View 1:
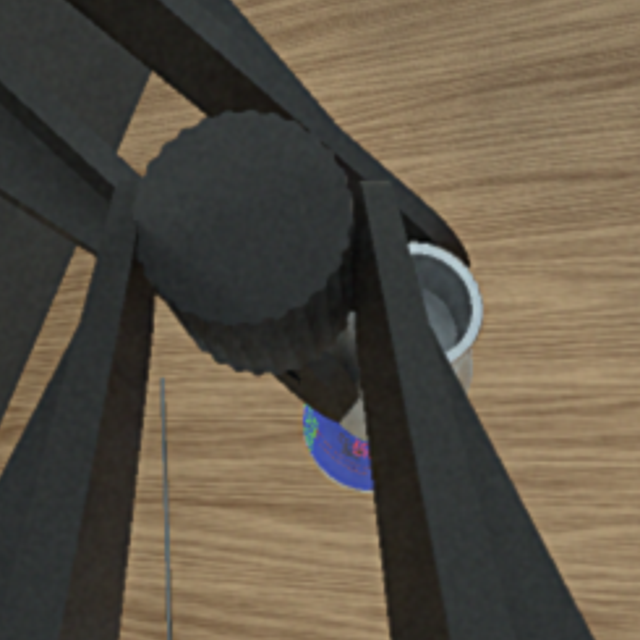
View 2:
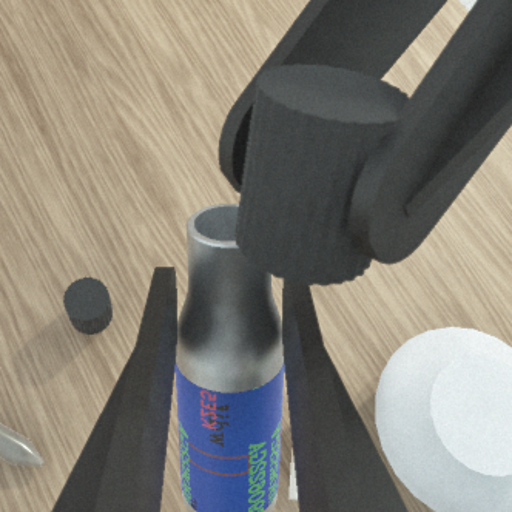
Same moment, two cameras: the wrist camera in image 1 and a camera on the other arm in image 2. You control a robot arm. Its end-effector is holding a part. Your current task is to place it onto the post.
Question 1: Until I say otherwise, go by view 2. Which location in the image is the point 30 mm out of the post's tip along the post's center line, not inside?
[229, 80]
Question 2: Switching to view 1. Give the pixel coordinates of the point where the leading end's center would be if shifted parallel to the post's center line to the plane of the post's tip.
[265, 293]
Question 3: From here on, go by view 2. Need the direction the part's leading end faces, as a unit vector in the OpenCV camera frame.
[-0.12, 0.86, 0.50]
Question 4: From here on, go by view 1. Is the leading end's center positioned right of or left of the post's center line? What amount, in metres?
Left, 0.0206 m
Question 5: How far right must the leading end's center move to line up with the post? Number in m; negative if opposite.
+0.0206
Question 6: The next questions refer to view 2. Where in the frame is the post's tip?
[229, 222]
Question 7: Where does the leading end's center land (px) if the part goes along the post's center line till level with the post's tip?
[301, 267]
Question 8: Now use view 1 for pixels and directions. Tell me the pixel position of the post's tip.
[418, 304]
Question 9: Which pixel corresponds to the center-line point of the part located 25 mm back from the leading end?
[244, 223]
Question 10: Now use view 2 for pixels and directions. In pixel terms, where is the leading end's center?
[303, 243]
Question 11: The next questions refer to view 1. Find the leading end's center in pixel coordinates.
[265, 281]
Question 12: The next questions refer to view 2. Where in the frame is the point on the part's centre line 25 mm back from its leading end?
[330, 112]
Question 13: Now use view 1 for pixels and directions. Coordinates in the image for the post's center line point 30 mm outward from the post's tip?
[453, 223]
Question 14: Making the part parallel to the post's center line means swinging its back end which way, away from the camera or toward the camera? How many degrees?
Away, 5 deg
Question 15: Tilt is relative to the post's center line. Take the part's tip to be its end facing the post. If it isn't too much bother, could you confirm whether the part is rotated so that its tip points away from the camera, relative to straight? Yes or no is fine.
Yes
